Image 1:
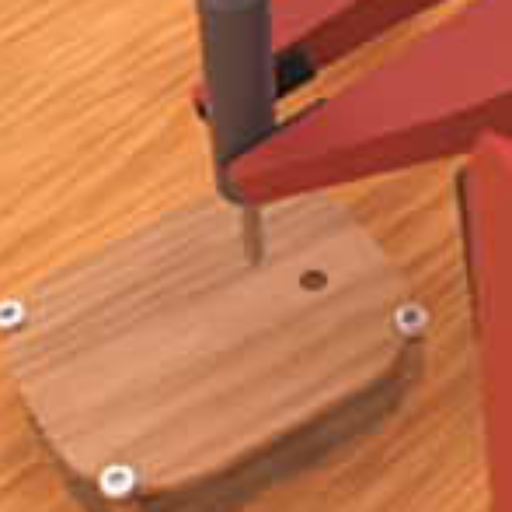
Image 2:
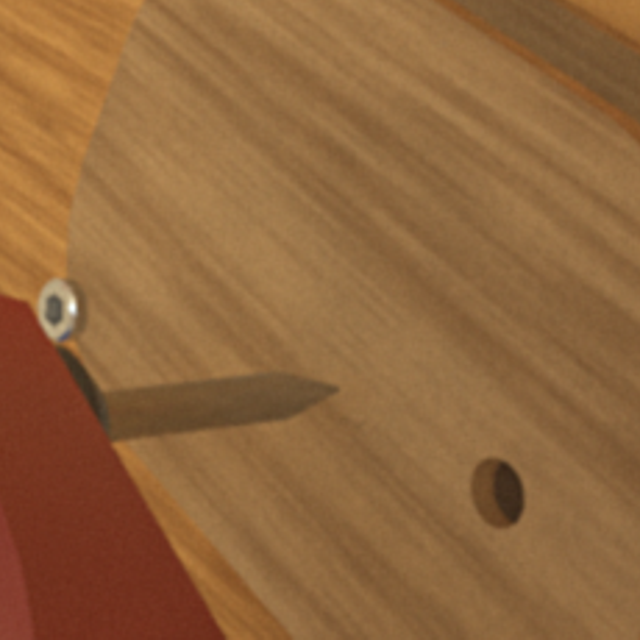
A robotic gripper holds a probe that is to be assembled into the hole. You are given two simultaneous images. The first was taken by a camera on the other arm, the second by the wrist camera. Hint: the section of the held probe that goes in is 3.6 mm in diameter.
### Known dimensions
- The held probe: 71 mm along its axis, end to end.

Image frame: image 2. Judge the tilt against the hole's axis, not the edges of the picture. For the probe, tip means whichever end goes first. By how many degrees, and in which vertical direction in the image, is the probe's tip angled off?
2° up
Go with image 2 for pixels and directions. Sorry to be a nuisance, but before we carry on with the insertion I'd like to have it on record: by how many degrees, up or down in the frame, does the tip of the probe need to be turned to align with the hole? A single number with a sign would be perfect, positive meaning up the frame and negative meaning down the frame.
-2°
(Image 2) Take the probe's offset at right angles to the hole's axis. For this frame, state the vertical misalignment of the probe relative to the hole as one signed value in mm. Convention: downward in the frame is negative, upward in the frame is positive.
+8.4 mm
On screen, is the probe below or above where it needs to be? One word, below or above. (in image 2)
above
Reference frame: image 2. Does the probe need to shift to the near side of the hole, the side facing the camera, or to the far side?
near
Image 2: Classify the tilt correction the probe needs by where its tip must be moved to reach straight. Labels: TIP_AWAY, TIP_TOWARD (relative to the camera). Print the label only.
TIP_AWAY
